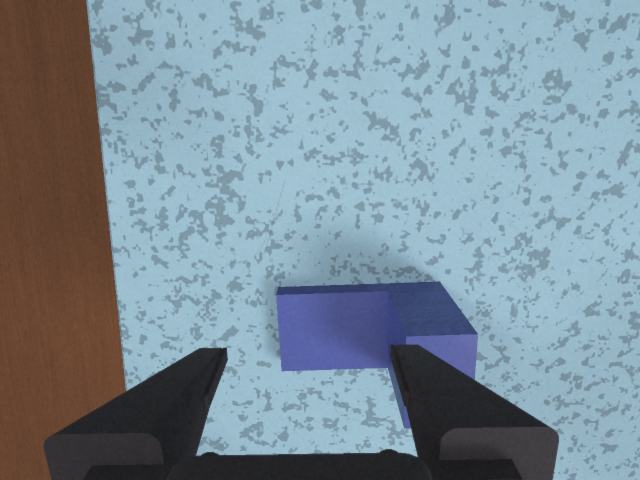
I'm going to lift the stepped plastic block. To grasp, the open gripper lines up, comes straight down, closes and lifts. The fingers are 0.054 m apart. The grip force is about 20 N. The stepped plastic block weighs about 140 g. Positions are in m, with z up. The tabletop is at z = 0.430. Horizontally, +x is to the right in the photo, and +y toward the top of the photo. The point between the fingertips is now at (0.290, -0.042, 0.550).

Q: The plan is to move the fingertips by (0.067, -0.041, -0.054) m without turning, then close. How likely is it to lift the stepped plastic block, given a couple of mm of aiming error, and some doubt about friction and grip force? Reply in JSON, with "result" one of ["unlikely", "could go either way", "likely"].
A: {"result": "could go either way"}

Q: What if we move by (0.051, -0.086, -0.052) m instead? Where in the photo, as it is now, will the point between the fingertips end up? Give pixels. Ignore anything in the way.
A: (412, 447)

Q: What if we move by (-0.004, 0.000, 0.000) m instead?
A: (295, 352)

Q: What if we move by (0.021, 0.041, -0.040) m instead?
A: (364, 205)

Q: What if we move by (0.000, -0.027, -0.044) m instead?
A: (311, 354)
